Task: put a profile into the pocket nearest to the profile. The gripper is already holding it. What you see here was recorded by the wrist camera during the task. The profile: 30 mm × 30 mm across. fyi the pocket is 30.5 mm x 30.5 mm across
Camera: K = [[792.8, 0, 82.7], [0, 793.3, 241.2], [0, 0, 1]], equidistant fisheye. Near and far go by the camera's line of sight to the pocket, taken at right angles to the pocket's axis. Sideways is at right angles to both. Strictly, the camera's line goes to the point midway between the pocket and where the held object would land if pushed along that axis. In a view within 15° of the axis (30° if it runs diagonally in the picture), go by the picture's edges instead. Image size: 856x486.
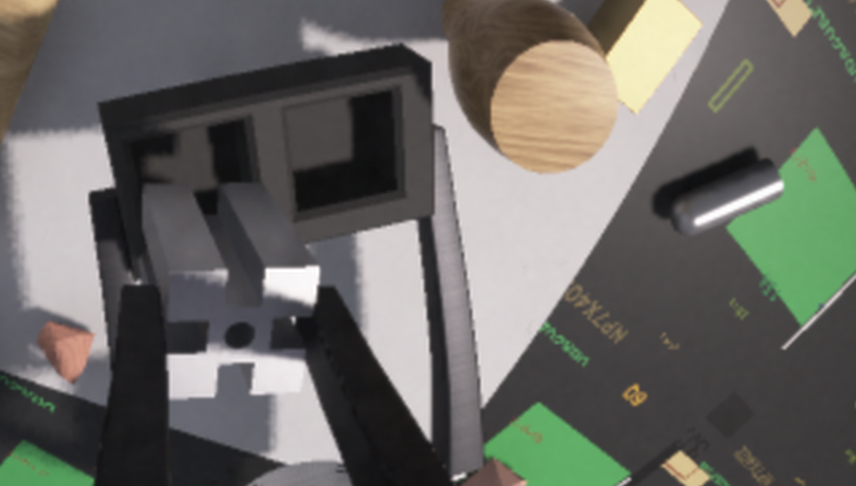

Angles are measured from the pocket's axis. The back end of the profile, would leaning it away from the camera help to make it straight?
Yes

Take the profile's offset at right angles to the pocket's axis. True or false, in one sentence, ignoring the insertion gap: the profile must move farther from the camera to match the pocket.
False, it must not move farther from the camera.

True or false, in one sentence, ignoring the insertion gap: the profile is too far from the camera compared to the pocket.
True, it is too far from the camera.

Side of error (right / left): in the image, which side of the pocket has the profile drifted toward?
Left

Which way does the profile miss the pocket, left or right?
left

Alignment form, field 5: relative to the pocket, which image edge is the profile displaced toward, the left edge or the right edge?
Left edge

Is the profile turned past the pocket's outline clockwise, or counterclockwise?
clockwise

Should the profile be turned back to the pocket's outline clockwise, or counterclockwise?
counterclockwise
